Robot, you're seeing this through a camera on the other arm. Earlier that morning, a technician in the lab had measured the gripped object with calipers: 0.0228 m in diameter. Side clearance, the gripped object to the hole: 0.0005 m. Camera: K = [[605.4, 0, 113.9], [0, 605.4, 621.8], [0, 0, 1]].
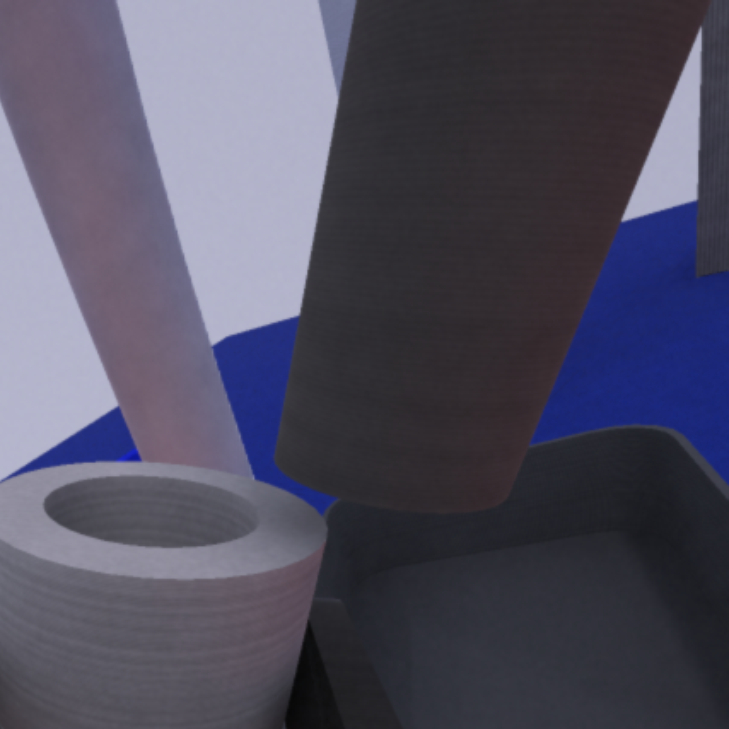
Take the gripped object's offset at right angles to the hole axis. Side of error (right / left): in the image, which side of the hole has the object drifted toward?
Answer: Right

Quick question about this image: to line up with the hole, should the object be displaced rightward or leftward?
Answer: It should be displaced leftward.

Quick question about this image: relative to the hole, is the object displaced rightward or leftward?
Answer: It's displaced rightward.

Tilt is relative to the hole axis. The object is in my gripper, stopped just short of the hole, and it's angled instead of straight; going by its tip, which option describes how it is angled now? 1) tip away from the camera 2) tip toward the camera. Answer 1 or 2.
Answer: 1

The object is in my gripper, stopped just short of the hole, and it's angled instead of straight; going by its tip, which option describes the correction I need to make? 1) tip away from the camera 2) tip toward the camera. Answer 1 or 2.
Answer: 2

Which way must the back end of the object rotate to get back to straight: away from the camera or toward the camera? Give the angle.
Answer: Away from the camera, 4°
